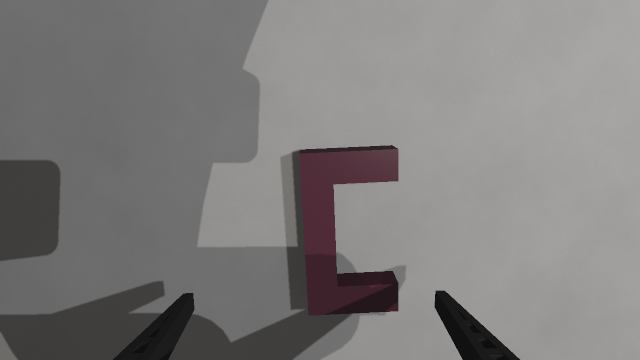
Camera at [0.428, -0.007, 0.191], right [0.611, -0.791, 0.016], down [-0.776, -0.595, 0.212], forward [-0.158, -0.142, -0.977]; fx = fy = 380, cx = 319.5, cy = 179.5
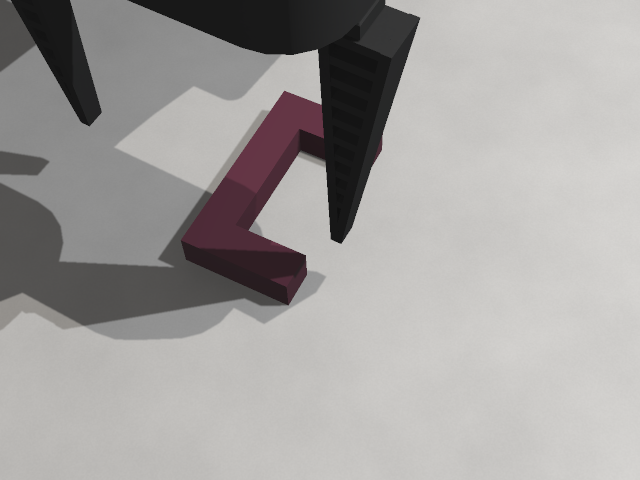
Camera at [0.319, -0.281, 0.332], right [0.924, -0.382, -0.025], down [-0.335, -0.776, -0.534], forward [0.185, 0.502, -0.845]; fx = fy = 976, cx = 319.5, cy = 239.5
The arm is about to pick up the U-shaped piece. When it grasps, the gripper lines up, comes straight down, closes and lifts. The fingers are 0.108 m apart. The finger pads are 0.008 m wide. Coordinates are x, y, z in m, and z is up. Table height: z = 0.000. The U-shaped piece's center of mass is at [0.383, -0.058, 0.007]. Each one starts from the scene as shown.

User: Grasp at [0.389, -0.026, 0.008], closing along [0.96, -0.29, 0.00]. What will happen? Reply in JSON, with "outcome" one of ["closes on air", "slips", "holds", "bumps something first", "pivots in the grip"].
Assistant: {"outcome": "slips"}

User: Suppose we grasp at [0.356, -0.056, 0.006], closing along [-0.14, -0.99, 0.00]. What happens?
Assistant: It slips out as the fingers close.

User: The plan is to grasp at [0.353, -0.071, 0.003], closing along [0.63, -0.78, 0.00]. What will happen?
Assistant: It's held firmly, and lifts cleanly.

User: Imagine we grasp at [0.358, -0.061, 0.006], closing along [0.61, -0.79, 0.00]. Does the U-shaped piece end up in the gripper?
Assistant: Yes.

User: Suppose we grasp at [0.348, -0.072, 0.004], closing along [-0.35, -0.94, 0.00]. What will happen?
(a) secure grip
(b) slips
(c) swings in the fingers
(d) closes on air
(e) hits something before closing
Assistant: b

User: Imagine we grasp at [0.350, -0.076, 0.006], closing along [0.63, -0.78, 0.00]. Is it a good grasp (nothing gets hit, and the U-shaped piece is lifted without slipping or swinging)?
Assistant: Yes.

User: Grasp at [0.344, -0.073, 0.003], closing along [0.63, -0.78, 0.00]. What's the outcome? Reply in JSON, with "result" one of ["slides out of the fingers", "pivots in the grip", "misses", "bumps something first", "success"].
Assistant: {"result": "slides out of the fingers"}

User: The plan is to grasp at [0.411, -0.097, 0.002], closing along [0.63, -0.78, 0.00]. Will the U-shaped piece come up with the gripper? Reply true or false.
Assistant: false

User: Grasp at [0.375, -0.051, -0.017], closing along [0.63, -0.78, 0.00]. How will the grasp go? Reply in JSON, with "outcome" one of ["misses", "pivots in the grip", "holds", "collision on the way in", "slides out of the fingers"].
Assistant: {"outcome": "collision on the way in"}
